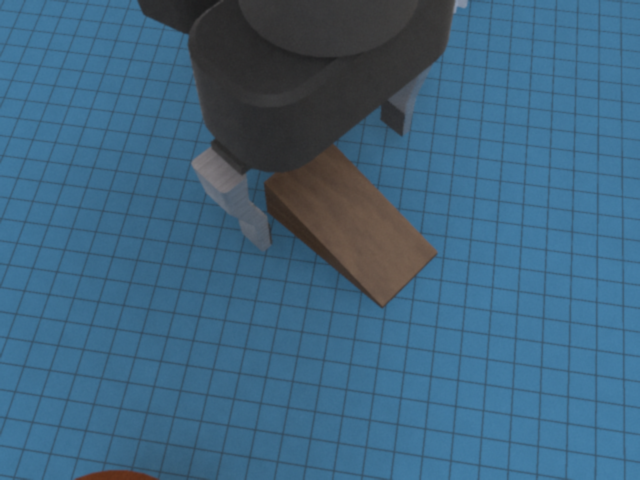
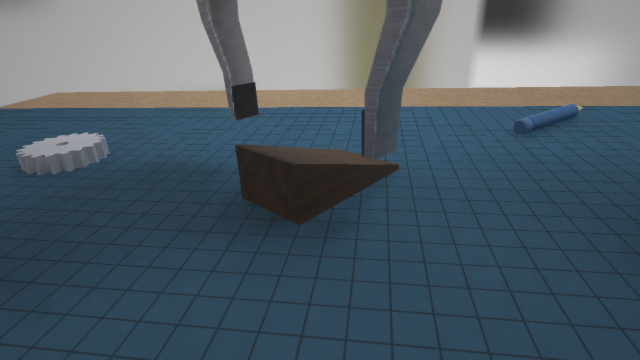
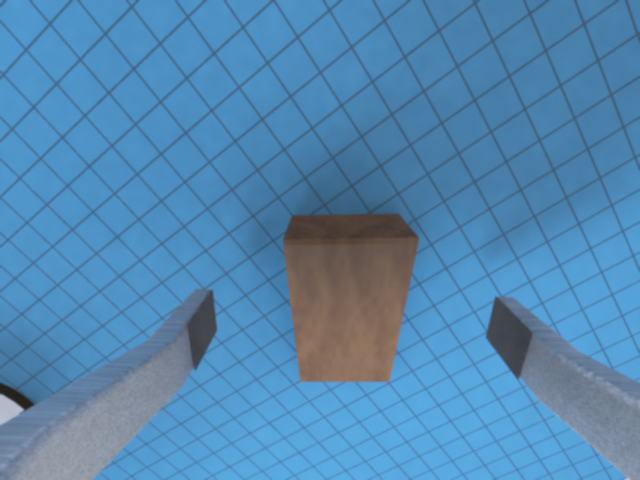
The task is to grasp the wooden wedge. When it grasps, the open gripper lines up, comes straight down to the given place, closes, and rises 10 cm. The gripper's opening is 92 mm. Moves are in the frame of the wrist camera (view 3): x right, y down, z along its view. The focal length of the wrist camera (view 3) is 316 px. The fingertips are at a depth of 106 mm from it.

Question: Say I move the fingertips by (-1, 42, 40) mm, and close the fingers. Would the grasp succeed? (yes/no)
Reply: no

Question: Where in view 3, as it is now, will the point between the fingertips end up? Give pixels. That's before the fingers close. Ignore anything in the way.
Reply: (340, 385)

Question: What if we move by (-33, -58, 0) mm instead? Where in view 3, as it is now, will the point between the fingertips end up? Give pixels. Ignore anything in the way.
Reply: (252, 141)

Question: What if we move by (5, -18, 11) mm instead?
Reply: (363, 257)

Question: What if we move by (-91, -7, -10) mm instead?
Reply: (56, 297)

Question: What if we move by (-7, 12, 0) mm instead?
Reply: (332, 349)

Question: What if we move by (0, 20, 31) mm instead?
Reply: (344, 342)
